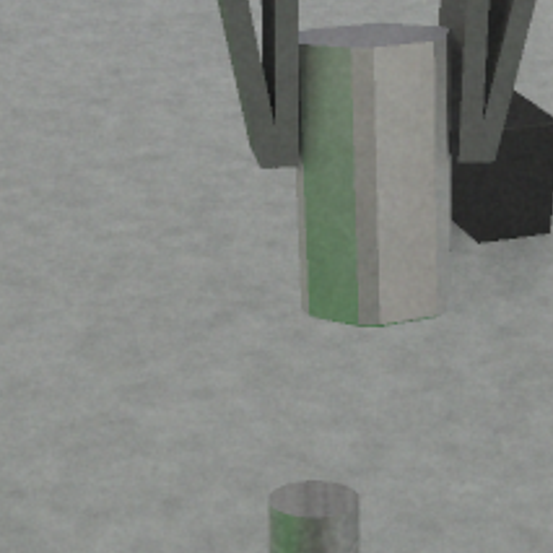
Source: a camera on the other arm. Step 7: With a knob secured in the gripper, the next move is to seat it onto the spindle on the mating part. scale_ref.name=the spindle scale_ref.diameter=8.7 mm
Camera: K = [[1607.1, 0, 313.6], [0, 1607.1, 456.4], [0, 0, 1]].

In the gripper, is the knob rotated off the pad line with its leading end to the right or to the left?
right
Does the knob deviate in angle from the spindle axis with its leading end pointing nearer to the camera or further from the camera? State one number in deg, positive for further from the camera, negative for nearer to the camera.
0.4
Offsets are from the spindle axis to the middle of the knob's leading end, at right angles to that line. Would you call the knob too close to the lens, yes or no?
No
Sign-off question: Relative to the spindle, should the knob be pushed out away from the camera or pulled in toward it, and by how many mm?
In toward the camera, 1.4 mm
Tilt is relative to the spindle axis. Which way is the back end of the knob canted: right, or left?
It's canted left.
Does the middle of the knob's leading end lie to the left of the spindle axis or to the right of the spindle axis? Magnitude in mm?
right, 5.7 mm
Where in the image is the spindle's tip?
(314, 498)
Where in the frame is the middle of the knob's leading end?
(377, 303)
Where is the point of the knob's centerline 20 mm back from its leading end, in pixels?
(371, 81)
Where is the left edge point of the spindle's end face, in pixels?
(268, 498)
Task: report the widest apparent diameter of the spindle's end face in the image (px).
91 px
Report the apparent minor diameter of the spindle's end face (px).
37 px
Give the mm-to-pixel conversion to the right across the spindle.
10.6
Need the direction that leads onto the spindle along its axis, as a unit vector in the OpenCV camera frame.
[0.00, 0.92, 0.38]
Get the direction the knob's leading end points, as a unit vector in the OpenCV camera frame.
[0.04, 0.92, 0.39]
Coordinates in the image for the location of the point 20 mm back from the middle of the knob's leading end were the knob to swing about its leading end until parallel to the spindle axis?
(380, 80)
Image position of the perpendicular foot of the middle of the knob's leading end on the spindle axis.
(314, 307)
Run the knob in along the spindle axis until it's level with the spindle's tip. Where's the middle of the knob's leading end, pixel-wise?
(374, 493)
